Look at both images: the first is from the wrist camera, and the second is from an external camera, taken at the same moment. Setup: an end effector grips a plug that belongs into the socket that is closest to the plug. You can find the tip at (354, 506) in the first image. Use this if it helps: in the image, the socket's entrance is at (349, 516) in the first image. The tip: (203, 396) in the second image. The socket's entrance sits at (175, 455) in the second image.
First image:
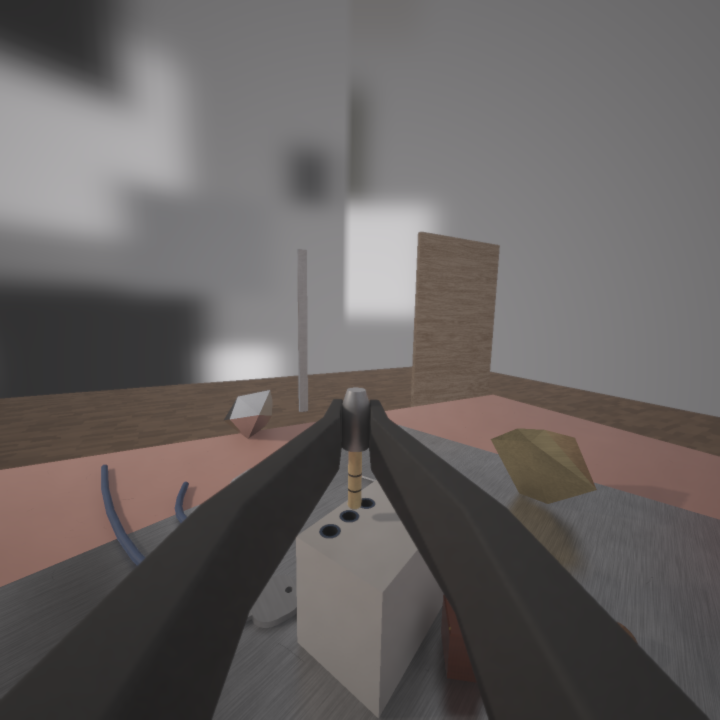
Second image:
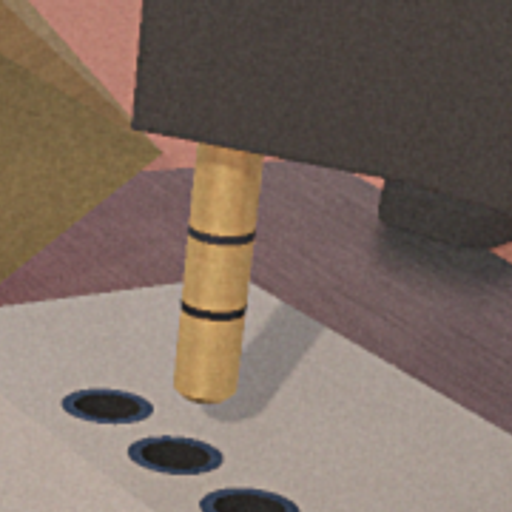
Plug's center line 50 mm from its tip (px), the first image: (356, 403)
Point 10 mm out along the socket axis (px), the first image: (349, 496)
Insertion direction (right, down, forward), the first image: [-0.02, 0.99, 0.14]
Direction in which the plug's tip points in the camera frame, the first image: [-0.02, 0.99, 0.14]
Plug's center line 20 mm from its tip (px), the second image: (225, 199)
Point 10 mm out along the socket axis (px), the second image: (185, 361)
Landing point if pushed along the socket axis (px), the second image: (198, 450)
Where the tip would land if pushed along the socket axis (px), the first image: (354, 518)
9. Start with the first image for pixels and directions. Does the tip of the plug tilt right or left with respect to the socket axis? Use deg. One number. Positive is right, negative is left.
0
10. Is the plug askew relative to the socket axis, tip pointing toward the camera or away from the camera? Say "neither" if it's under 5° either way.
neither
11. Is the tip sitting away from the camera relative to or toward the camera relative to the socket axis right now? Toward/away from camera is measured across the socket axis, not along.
Toward
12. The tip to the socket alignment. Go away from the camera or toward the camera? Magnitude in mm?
Away, 2 mm
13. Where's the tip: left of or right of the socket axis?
Right
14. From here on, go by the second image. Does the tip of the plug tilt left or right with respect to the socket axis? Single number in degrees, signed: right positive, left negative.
0
